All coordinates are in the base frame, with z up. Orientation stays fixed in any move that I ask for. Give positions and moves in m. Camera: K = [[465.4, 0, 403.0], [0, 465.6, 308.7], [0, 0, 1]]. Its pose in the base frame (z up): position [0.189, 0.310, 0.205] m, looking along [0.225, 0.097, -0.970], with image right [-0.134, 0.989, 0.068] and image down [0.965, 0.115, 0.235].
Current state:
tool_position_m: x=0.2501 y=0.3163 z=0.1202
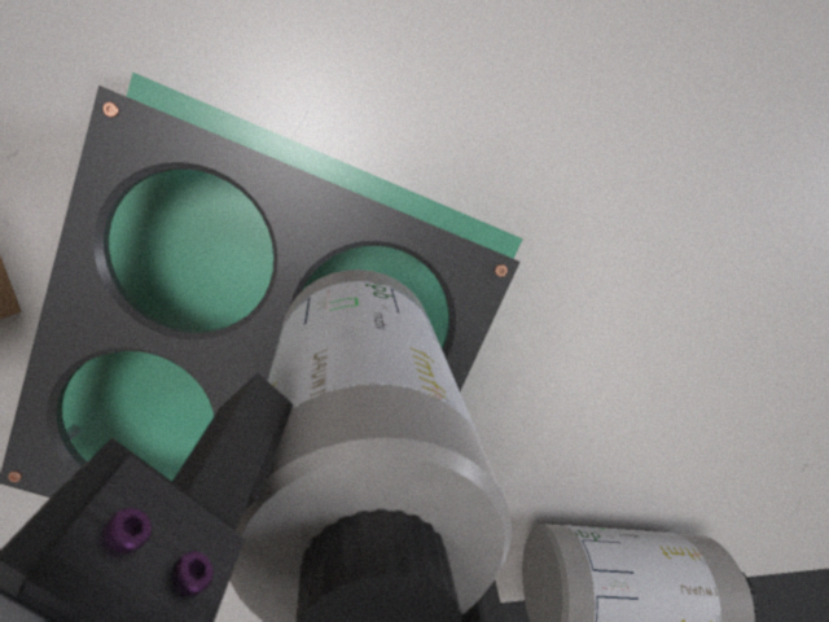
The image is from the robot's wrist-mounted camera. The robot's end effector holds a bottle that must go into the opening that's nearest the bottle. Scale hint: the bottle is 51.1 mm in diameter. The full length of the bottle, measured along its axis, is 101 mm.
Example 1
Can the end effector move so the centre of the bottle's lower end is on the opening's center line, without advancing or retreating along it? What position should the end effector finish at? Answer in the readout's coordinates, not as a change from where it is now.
x=0.2461 y=0.3216 z=0.1202
